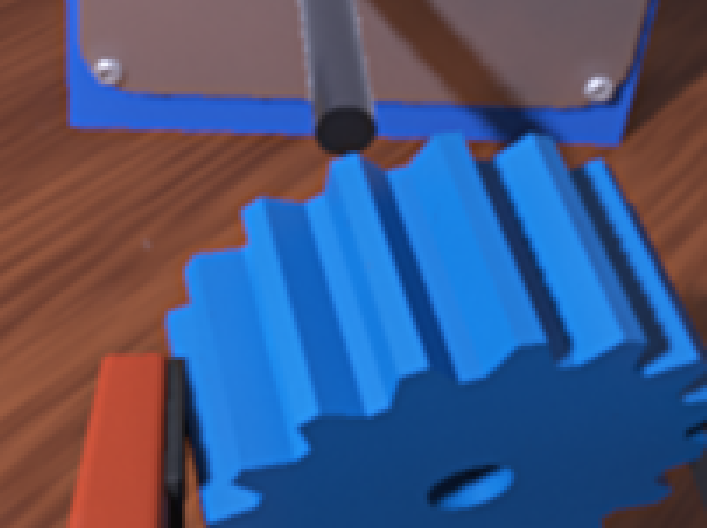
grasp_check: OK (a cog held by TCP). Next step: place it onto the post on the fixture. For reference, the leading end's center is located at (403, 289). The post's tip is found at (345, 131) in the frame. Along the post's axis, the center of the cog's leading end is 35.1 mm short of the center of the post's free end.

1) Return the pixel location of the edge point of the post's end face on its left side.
(314, 136)

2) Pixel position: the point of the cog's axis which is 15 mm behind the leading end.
(444, 412)

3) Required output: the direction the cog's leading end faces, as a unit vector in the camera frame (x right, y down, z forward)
[-0.19, -0.73, 0.66]

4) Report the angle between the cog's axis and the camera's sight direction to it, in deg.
59.1

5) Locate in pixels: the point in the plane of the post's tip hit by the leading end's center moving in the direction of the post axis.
(370, 104)

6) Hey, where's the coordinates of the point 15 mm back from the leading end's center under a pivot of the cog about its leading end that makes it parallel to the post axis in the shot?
(421, 393)

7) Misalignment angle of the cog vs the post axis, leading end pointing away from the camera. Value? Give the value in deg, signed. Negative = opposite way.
-15.6

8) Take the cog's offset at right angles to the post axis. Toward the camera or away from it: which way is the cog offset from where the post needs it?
Toward

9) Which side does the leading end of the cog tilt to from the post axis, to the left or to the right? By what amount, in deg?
7.8° left

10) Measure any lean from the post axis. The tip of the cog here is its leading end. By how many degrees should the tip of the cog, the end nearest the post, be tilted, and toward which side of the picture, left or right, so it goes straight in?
7.8° to the right
